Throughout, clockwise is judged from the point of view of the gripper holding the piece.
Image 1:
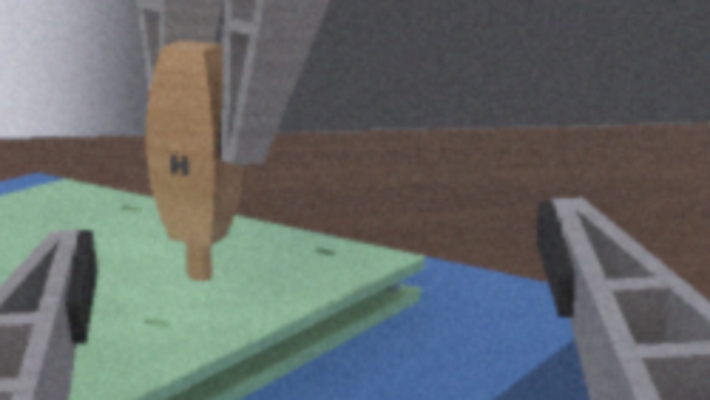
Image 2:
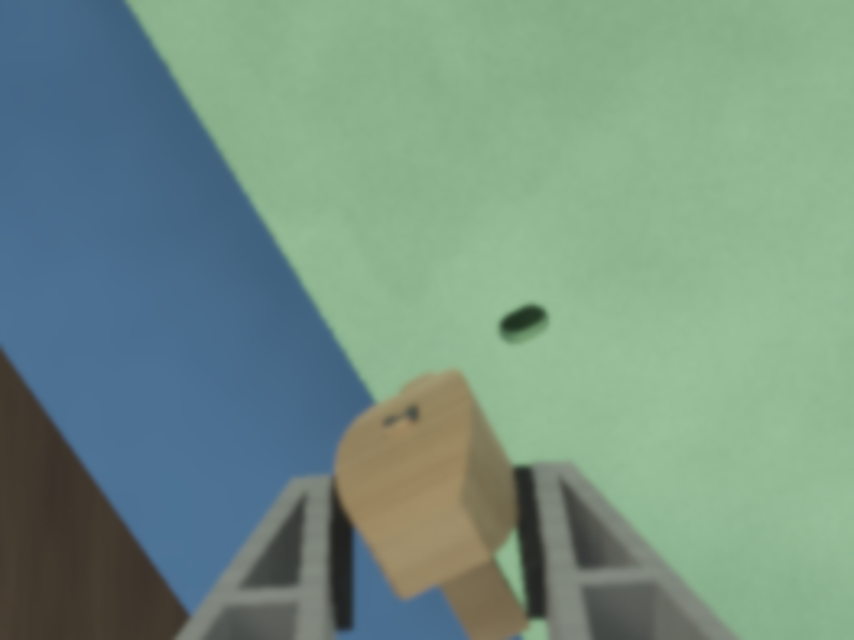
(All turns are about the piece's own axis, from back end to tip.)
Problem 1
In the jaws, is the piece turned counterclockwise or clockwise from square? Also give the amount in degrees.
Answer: counterclockwise, 24°

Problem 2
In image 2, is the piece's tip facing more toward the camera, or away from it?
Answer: away

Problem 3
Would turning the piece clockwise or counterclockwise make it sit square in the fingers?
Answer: clockwise

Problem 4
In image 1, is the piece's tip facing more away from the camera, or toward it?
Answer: away
